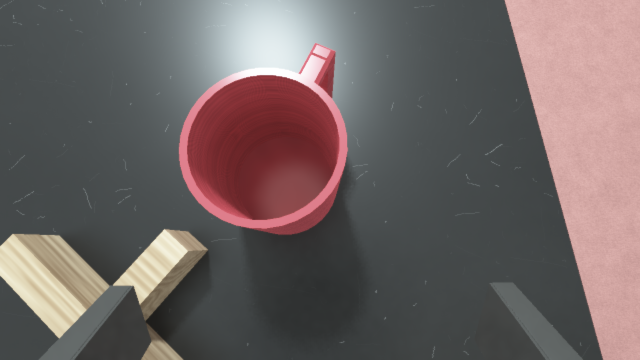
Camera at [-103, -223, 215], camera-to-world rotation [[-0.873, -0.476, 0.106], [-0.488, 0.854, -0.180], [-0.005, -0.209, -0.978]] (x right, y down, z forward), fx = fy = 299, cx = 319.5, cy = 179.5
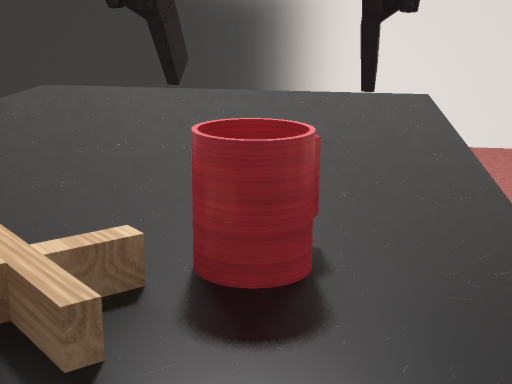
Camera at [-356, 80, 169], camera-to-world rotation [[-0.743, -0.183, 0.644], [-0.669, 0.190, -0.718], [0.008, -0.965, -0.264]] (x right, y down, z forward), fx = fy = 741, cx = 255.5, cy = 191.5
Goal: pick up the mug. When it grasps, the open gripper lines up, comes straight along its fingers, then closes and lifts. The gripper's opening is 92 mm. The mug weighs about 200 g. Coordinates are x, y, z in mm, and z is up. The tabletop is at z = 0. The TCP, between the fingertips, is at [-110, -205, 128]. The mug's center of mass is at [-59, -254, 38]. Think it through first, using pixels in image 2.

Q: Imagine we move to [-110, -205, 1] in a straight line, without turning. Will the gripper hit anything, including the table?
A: Path of the gripper's tip: [271, 74] to [268, 307]
Height above the table: 128 mm to 1 mm
After 123 mm, a finger hits the table at [181, 307].
Answer: Yes
